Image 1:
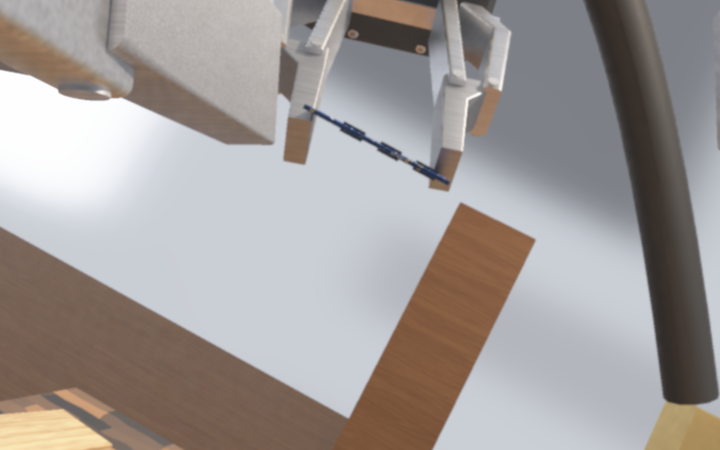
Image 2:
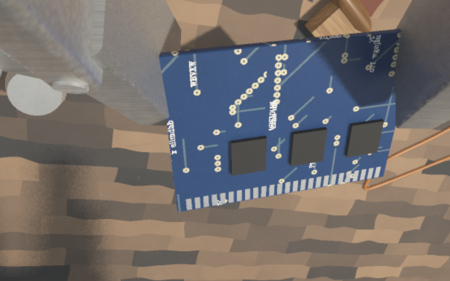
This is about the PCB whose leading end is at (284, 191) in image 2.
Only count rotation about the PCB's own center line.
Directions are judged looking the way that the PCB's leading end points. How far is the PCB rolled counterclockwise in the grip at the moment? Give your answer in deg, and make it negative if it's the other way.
+17.3
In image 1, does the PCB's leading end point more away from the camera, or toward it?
Toward
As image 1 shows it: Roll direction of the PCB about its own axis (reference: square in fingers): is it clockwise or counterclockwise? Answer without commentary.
Clockwise
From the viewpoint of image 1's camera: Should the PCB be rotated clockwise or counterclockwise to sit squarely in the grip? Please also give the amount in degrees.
Counterclockwise, 17.3°
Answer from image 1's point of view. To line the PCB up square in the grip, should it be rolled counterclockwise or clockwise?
Counterclockwise
